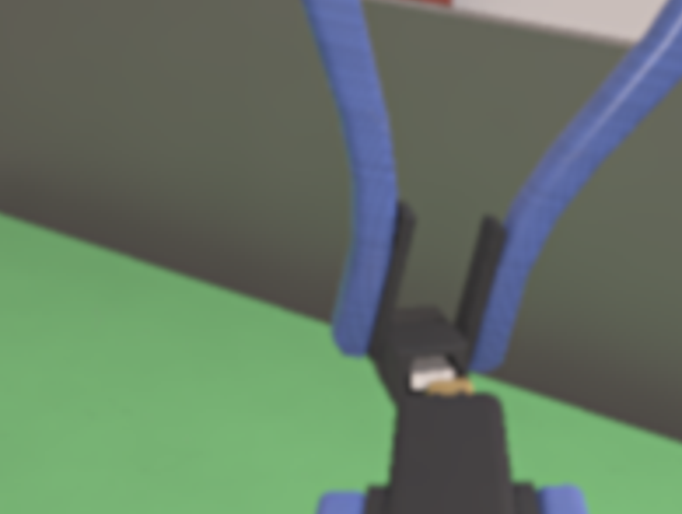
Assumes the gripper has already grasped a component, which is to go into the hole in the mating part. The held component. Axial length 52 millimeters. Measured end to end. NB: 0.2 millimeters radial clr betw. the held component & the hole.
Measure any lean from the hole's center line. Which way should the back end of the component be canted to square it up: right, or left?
It should be canted right.
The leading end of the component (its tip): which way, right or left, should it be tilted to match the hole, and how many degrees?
Left, 13.7°
